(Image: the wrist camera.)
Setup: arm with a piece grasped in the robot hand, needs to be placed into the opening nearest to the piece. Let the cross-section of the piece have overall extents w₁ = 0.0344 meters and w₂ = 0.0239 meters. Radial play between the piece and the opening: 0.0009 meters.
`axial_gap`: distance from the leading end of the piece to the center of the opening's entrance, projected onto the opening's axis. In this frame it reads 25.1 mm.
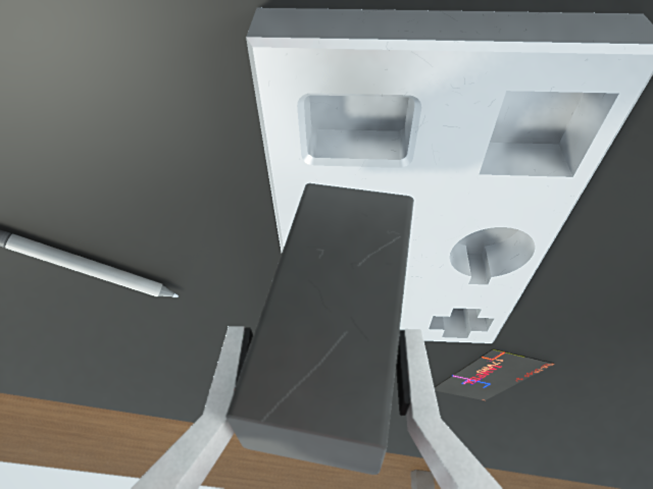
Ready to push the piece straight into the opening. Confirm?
No. Tilt the piece's rear end 8.1° right, pivoting on its tip. Move the piece 13.9 mm closer to the camera. Then slide it straight in.
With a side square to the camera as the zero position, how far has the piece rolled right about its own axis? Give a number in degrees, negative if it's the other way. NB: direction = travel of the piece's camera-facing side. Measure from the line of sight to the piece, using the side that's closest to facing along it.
-6.5
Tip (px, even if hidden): (357, 215)
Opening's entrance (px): (357, 133)
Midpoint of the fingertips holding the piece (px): (324, 336)
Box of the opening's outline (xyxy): [302, 98, 416, 163]
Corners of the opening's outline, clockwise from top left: (302, 98), (416, 100), (406, 163), (307, 161)
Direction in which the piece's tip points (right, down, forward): [0.19, -0.76, 0.62]
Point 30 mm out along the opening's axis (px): (356, 195)
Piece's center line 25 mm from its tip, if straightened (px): (356, 277)
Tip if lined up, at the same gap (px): (356, 183)
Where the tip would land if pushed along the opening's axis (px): (358, 164)
